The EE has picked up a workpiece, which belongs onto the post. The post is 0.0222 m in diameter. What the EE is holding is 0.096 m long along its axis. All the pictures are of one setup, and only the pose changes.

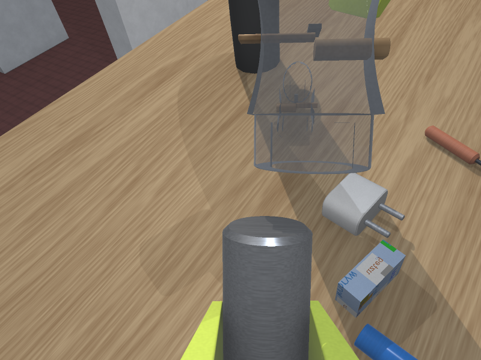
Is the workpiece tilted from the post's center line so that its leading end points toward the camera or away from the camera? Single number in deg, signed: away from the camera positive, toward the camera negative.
0
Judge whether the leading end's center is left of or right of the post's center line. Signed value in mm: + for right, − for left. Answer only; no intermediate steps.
10.9
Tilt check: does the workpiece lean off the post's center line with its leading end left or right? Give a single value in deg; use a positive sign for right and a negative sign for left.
0
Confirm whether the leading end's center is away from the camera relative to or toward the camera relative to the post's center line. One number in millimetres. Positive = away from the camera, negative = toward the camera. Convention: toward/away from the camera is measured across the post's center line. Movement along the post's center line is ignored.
15.2
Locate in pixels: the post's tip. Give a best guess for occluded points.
(267, 225)
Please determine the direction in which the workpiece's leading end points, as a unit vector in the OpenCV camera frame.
[0.00, 0.99, 0.15]

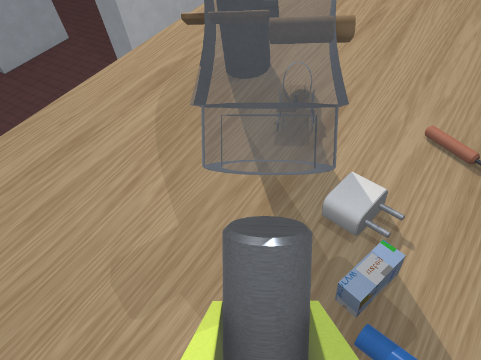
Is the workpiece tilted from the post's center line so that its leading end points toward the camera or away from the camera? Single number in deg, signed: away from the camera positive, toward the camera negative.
0
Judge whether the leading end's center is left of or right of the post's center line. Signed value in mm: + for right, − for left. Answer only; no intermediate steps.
0.0
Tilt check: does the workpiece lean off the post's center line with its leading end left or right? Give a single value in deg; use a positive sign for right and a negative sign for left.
0
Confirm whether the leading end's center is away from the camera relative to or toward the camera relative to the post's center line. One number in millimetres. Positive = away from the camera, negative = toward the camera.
0.0
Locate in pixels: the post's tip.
(267, 225)
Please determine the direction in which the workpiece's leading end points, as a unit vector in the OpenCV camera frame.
[0.00, 0.99, 0.15]

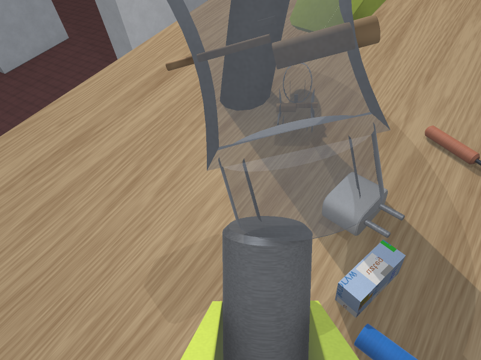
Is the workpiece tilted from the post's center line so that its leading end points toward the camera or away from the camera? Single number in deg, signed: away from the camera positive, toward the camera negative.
14
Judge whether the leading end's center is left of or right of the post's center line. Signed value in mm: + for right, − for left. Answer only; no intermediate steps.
8.9
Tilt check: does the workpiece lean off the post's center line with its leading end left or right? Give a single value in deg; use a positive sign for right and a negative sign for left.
13
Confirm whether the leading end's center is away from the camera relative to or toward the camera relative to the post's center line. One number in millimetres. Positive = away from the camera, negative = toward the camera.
-9.1
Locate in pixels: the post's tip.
(267, 225)
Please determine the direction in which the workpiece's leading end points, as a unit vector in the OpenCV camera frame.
[0.26, 0.90, 0.34]

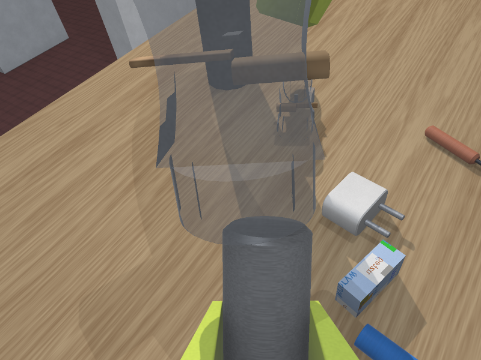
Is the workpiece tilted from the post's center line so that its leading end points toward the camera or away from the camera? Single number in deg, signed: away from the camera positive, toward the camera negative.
17
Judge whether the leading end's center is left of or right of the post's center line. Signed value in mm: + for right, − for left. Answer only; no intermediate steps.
-4.9
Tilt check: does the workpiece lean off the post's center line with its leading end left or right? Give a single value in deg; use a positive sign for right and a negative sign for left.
5
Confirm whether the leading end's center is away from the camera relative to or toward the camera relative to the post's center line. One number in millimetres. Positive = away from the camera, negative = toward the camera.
-3.9
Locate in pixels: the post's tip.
(267, 225)
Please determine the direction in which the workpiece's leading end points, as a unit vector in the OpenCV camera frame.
[0.09, 0.90, 0.42]

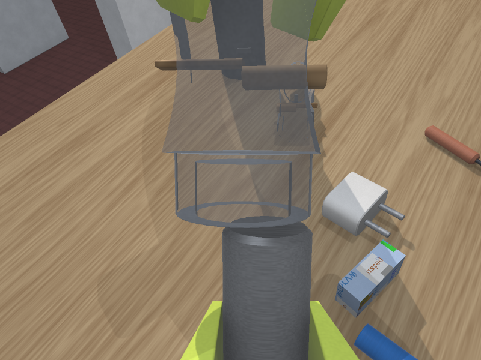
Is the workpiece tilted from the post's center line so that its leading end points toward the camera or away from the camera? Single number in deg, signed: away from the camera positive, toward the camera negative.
-3
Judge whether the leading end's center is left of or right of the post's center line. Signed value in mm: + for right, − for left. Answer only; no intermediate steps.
-5.9
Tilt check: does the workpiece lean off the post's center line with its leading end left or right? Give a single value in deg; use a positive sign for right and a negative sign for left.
0
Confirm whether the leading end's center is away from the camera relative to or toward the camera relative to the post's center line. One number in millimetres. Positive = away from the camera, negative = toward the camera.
-3.4
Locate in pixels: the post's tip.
(267, 225)
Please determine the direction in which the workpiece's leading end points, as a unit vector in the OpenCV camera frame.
[0.00, 0.99, 0.11]

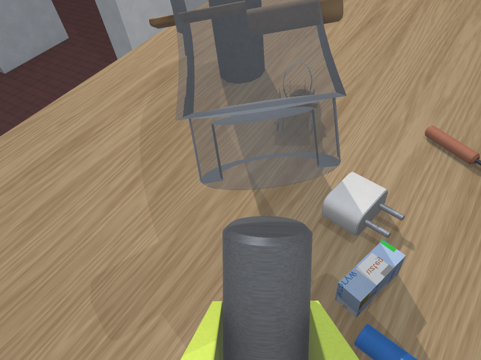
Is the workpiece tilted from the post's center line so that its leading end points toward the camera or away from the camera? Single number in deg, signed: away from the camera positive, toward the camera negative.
7
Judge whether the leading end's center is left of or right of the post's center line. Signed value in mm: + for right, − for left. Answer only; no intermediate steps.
0.2
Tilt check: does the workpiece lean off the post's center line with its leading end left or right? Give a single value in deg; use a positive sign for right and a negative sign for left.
8
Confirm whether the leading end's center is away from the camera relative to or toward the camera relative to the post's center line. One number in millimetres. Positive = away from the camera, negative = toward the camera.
-5.2
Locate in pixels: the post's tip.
(267, 225)
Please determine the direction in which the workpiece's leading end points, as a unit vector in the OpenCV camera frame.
[0.15, 0.96, 0.26]

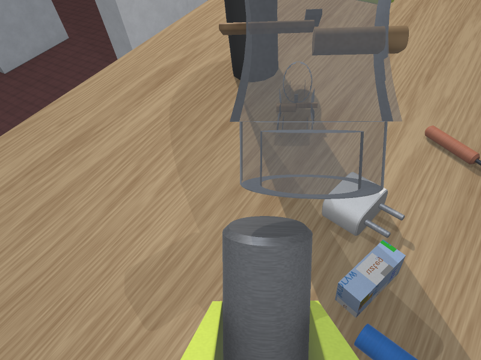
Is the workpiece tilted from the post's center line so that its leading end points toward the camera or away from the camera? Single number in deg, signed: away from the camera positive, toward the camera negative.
1
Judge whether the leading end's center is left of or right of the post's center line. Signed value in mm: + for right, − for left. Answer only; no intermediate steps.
9.7
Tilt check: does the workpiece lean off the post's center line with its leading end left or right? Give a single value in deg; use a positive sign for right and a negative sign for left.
0
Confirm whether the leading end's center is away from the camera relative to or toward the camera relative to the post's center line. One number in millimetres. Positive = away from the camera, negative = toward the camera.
-4.2
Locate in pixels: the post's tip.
(267, 225)
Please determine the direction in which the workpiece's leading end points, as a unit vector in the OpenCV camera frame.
[0.00, 0.99, 0.16]
